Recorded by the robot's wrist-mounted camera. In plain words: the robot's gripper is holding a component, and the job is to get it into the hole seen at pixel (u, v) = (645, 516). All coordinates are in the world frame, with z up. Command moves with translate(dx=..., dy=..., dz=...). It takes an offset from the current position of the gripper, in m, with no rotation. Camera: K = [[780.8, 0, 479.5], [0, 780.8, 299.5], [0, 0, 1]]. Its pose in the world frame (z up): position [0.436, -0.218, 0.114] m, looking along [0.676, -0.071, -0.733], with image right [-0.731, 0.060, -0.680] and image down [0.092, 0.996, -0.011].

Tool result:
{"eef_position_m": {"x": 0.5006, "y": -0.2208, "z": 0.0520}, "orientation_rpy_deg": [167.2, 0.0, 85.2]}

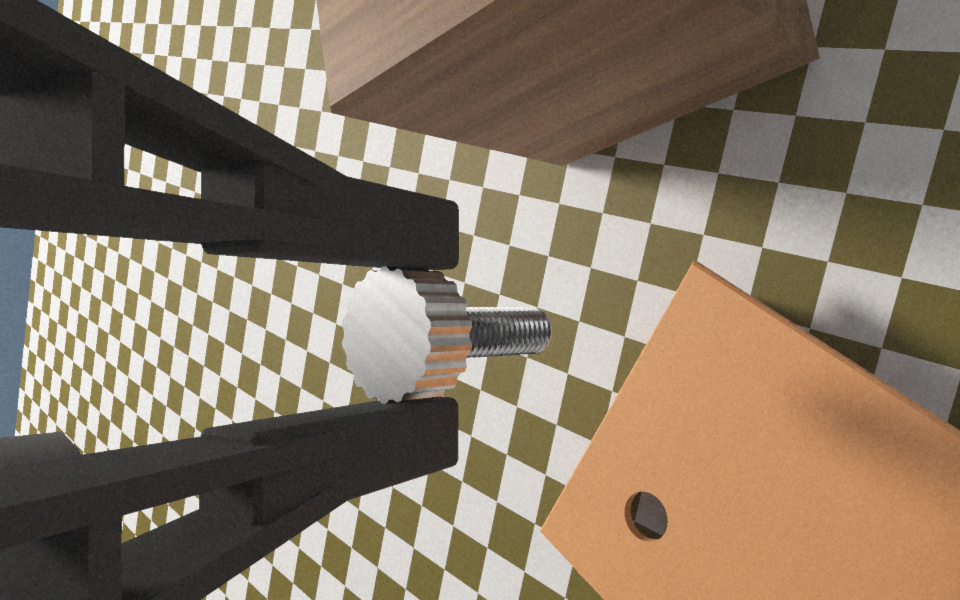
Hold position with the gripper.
translate(dx=0.0000, dy=0.0000, dz=0.0000)
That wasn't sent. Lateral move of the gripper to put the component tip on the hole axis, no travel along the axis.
translate(dx=-0.0005, dy=0.0277, dz=0.0000)
